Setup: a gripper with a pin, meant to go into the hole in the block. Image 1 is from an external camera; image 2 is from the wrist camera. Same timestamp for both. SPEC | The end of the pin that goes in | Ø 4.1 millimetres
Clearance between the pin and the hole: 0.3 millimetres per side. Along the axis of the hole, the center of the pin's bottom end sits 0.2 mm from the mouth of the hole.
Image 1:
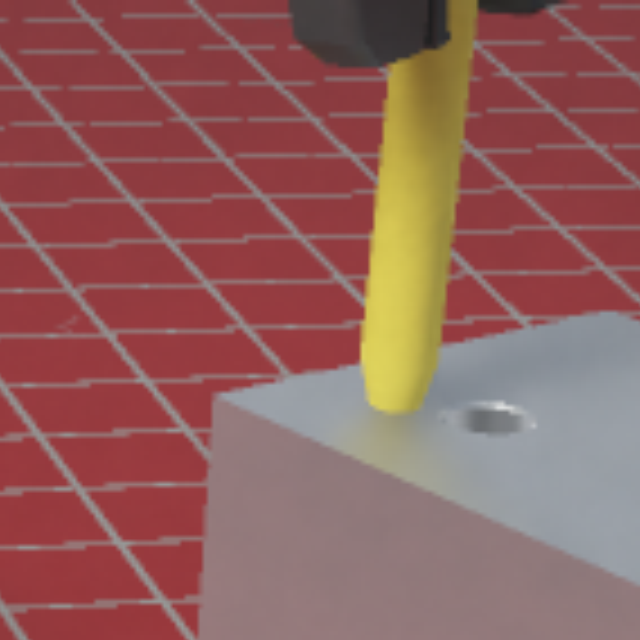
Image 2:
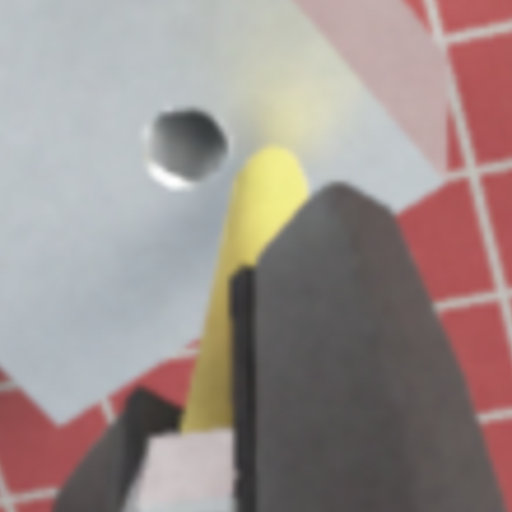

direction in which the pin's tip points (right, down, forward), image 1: [-0.06, 0.86, 0.51]
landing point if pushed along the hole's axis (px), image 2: [274, 168]
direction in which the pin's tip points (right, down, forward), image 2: [0.11, -0.59, 0.80]
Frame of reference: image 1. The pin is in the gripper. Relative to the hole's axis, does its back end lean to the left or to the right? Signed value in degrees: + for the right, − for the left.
1
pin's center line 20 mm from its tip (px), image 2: [238, 362]
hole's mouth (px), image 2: [186, 147]
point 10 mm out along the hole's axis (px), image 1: [505, 231]
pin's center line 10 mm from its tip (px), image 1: [414, 218]
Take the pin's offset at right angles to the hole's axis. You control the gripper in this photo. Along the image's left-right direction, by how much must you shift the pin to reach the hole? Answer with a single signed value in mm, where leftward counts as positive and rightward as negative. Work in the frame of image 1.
-4.9 mm
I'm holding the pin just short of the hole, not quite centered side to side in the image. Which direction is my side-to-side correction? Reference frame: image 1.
Rightward.
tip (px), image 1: [394, 403]
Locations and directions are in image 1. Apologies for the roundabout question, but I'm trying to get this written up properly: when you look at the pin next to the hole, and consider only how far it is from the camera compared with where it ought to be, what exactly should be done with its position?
Move it closer to the camera
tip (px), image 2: [273, 169]
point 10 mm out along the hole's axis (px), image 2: [168, 243]
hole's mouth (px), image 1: [488, 418]
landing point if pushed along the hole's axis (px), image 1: [394, 406]
